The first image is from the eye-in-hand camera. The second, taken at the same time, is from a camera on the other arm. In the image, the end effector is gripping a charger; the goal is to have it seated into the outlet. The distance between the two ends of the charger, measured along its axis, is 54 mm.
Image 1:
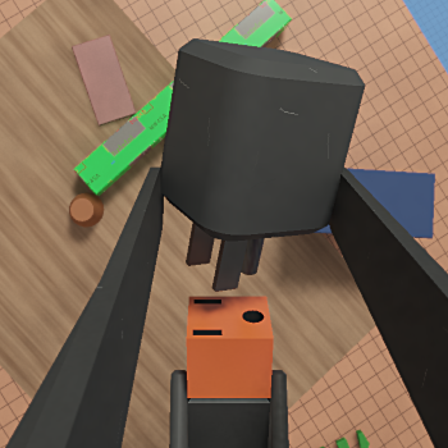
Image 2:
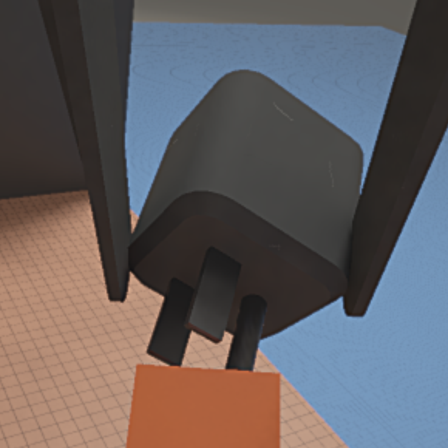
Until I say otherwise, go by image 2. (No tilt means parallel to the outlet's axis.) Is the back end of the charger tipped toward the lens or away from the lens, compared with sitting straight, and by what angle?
Away from the lens, 3°
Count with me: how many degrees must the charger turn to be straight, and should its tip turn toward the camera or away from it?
3 degrees, away from the camera.
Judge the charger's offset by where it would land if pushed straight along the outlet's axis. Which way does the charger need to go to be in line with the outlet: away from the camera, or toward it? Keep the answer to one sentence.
It needs to go toward the camera.
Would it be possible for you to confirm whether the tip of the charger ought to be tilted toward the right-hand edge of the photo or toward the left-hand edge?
It ought to be tilted toward the right-hand edge.
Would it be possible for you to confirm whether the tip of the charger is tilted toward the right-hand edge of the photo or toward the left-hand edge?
It is tilted toward the left-hand edge.
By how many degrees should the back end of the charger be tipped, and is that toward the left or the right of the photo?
10°, toward the left.
